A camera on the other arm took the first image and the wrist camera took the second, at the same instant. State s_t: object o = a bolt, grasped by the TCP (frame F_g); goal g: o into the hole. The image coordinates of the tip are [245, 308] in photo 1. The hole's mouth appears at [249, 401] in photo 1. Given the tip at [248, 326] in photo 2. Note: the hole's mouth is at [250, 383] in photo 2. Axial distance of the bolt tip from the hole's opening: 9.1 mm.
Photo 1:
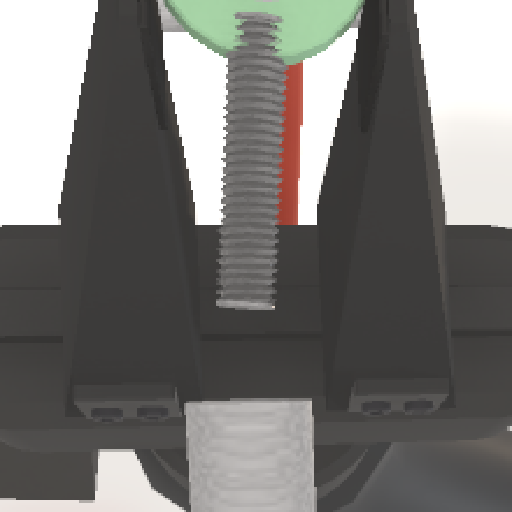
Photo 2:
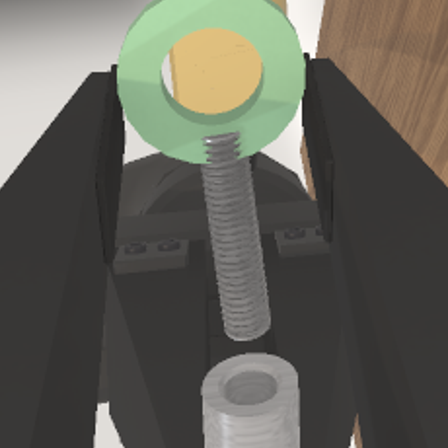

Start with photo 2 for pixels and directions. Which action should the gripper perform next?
Tilt the bolt's tail end 5° to the right, pivoting on its tip. Move the bolt 1.4 mm away from the viewer. Then push it straight in.
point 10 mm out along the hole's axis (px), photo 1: [244, 298]
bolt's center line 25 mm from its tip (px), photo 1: [257, 42]
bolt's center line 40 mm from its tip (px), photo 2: [205, 23]
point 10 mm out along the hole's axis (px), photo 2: [247, 314]
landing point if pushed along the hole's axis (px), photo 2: [250, 390]
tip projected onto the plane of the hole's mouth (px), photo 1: [249, 401]
